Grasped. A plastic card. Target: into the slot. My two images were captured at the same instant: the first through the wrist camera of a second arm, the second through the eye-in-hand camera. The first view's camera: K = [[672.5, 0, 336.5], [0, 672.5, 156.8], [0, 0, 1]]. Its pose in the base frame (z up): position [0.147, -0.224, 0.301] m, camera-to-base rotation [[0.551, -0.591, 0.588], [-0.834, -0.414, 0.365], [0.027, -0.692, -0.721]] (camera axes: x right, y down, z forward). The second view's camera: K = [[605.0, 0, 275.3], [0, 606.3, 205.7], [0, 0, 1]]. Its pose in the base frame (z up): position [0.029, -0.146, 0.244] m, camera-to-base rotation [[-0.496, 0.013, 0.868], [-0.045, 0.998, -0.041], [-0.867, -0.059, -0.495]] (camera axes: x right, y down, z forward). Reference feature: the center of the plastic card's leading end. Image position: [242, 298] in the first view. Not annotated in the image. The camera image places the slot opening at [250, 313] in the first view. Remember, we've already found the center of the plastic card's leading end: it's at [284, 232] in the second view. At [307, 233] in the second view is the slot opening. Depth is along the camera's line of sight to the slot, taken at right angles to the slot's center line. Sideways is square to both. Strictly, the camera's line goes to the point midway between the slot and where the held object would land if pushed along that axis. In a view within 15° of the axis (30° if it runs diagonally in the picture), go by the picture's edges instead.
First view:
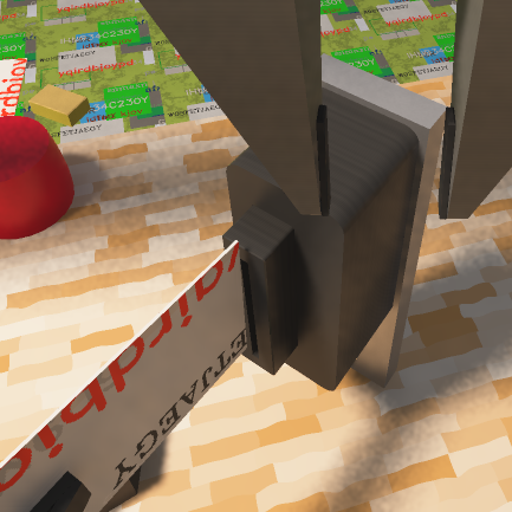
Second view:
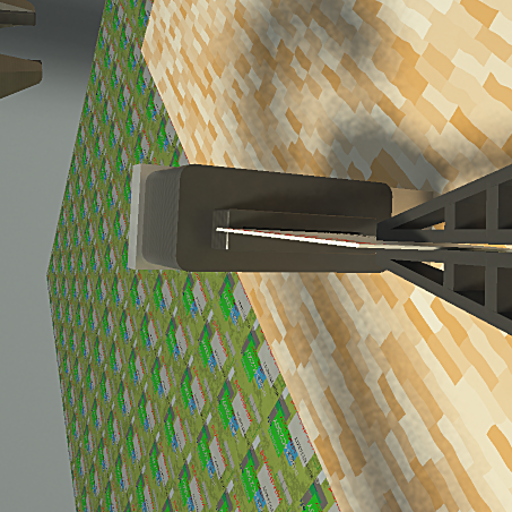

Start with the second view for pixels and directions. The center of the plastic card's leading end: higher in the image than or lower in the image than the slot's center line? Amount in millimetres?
0.0 mm
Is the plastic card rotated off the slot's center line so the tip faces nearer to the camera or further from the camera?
Further
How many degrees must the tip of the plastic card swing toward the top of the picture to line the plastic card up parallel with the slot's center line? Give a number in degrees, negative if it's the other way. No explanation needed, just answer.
-1
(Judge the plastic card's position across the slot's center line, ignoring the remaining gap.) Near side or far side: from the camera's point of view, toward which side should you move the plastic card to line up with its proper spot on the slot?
Far side
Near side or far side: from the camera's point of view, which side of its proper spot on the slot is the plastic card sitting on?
Near side
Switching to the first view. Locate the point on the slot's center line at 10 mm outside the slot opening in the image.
[229, 337]
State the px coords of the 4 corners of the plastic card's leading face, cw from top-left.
[236, 242], [239, 244], [247, 344], [245, 343]
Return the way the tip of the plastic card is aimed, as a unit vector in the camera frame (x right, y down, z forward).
[0.57, -0.55, 0.61]
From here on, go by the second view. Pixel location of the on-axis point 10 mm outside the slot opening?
[322, 234]
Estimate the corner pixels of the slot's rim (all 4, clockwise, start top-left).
[243, 226], [365, 232], [365, 239], [242, 234]
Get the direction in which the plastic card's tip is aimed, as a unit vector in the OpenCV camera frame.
[-0.46, -0.01, 0.89]
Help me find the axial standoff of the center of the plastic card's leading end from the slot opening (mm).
2.6
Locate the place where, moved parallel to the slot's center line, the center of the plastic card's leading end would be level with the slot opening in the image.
[280, 231]
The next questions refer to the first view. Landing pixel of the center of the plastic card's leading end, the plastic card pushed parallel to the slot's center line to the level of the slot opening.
[248, 292]
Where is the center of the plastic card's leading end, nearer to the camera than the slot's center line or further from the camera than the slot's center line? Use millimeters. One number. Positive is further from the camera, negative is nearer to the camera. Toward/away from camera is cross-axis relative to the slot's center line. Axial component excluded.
-11.1
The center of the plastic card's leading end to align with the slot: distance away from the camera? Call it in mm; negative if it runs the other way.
11.1
